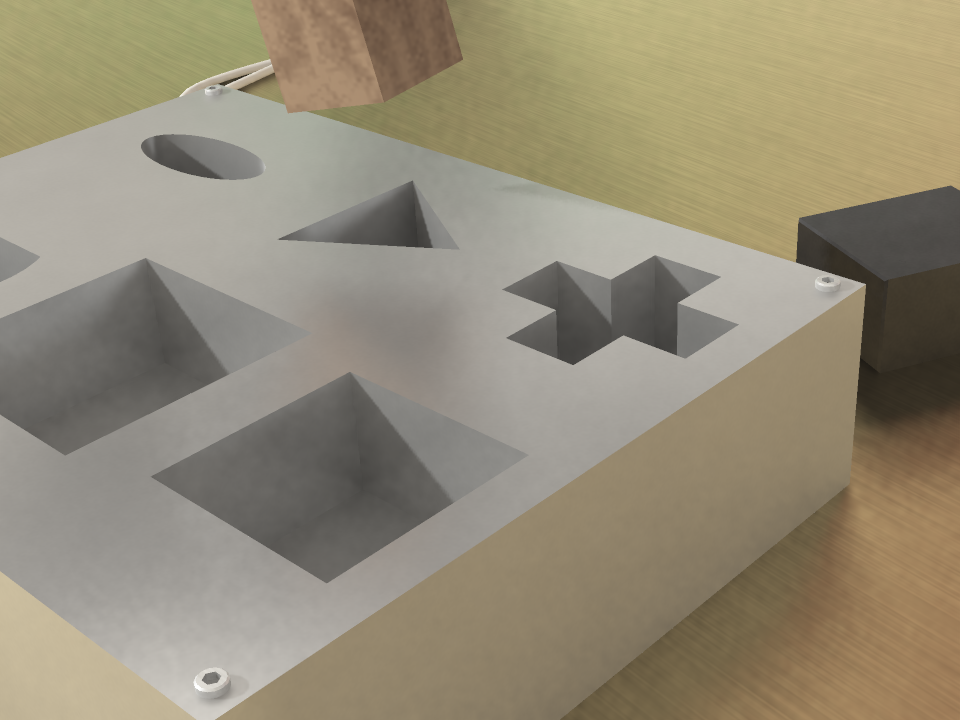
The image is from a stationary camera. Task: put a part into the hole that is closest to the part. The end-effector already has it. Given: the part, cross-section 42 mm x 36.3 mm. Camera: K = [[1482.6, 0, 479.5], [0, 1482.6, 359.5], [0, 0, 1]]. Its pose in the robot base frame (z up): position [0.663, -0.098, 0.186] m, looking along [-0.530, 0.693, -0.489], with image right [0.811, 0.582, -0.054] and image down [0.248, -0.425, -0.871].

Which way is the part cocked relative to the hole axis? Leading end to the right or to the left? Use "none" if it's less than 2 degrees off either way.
right
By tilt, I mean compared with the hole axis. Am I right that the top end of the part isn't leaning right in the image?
Yes
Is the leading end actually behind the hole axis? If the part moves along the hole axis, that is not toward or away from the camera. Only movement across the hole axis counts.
yes
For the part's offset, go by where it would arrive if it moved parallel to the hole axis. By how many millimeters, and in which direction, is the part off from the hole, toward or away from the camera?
3.4 mm away from the camera
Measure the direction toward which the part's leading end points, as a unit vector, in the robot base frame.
[0.30, -0.03, -0.95]
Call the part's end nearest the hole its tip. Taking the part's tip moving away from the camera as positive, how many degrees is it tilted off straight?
-13°
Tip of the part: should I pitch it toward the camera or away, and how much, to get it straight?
Away, 13°
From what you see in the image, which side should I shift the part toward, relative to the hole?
The left
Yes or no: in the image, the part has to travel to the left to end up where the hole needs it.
Yes
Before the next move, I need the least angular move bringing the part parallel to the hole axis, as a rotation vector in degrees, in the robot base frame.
[2, 17, 0]
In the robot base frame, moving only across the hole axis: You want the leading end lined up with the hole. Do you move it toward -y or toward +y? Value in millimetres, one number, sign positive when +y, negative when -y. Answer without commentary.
-3.6
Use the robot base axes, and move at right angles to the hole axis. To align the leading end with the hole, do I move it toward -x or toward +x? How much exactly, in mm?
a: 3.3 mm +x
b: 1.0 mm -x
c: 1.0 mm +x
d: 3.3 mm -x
c
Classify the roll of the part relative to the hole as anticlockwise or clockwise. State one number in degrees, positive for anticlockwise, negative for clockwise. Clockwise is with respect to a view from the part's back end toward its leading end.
-37
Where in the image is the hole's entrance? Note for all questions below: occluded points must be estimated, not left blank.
[383, 221]
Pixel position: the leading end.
[378, 91]
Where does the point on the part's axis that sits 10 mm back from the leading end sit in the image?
[364, 47]
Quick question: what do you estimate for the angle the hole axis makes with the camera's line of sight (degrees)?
66
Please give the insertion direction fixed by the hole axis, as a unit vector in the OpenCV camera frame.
[0.05, 0.87, 0.49]
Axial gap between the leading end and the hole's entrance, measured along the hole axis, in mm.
29.8 mm
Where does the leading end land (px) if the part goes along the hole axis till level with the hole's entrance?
[389, 215]
